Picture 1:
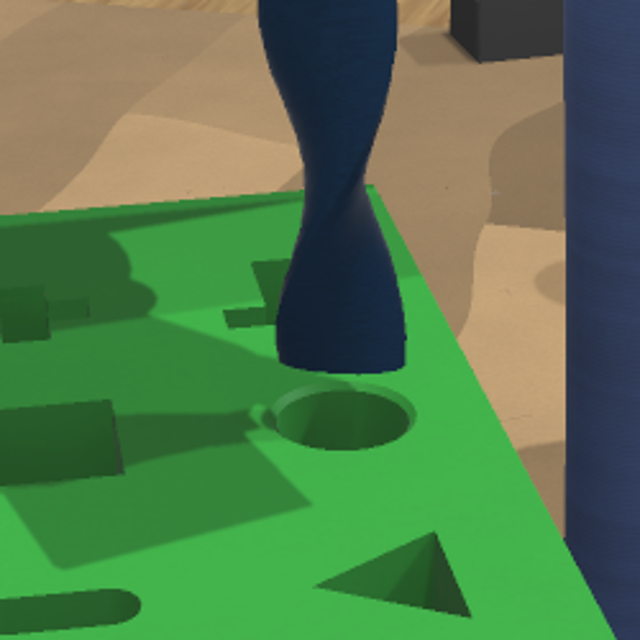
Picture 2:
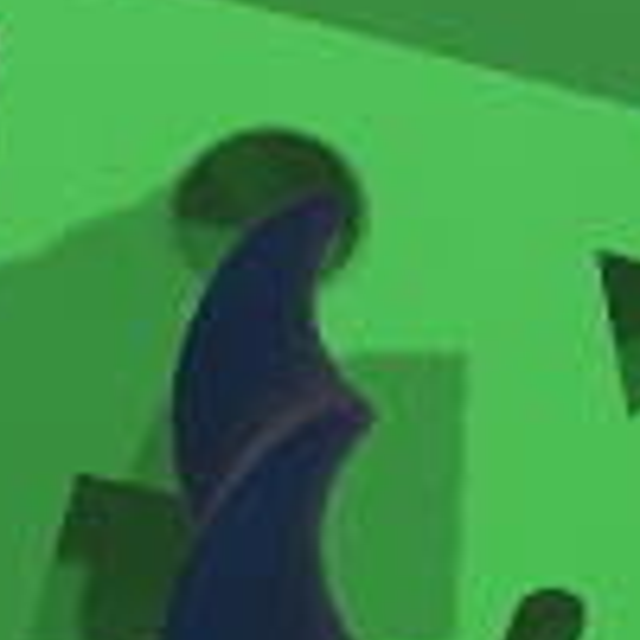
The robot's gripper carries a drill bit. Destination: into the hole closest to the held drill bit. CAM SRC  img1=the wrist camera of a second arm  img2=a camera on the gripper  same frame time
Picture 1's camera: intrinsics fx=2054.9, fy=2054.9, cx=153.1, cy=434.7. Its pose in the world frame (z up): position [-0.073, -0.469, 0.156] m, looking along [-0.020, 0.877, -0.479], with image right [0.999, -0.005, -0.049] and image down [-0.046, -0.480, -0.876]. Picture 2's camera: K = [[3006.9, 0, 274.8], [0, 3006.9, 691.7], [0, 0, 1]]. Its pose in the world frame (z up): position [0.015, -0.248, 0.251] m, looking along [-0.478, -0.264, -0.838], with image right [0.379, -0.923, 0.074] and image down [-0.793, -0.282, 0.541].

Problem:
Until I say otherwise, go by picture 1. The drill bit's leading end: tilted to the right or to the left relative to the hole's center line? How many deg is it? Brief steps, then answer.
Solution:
Leading end at [341, 362]
30 mm back along its center line: [329, 54]
If it were straight, that would be at [339, 60]
The difference has a component of 10.4 px to the left
At about 11.25 px/mm, that's 10.4 / 11.25 = 0.9 mm
Its back end leans asin(0.9 / 30) = 2° that way, so its leading end points to the right
=> Right, 2°
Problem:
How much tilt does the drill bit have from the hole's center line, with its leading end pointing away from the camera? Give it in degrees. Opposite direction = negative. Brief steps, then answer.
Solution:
Leading end at [341, 362]
30 mm back along its center line: [329, 54]
If it were straight, that would be at [339, 60]
The difference has a component of 7.2 px further from the camera
At about 3.6 px/mm, that's 7.2 / 3.6 = 2.0 mm
Its back end leans asin(2.0 / 30) = 4° that way, so its leading end points nearer to the camera
=> -4
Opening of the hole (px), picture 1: [342, 414]
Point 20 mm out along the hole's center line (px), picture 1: [341, 224]
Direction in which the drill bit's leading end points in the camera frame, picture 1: [0.07, 0.91, 0.42]
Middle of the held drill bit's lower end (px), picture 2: [273, 259]
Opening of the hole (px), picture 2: [268, 223]
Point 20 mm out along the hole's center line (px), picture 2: [291, 354]
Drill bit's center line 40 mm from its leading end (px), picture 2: [273, 559]
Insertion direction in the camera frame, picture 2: [-0.07, -0.54, 0.84]
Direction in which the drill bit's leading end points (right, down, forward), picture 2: [0.00, -0.54, 0.84]
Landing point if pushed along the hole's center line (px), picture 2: [267, 224]
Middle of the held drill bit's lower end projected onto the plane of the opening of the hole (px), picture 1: [341, 414]
